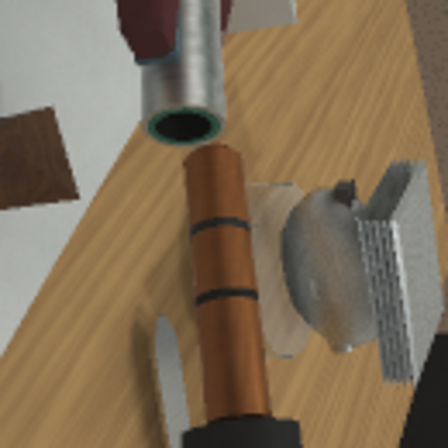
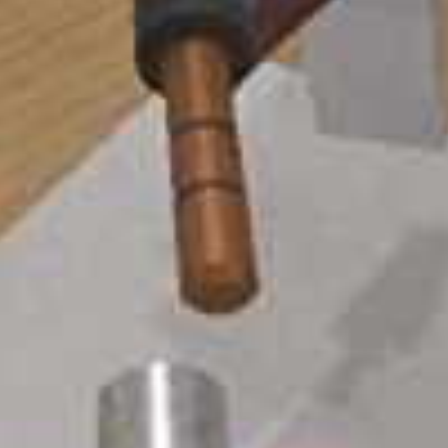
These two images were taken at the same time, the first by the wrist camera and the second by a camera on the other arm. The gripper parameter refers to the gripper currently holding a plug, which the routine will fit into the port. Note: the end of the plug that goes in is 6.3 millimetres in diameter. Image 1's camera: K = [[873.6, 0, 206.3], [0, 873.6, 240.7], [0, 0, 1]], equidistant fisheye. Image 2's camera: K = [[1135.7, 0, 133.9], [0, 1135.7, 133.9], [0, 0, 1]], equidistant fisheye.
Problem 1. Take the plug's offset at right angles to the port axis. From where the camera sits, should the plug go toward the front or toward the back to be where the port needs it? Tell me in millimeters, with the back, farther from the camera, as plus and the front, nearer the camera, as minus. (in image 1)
+5.7 mm
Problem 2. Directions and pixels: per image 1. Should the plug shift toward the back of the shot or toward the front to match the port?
Toward the back
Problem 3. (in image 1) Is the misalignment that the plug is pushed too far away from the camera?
No
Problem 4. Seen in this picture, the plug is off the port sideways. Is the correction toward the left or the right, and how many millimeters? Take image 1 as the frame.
Toward the left, 3.0 mm
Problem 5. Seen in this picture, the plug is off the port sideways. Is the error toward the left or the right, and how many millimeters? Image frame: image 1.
Toward the right, 3.0 mm
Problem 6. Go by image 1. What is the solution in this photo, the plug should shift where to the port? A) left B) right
A
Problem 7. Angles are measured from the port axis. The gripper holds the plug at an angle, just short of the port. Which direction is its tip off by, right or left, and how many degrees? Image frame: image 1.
Left, 3 degrees
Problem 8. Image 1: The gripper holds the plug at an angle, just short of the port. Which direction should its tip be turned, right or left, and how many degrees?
Right, 3 degrees
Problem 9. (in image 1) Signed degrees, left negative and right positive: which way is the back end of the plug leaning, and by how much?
+3°
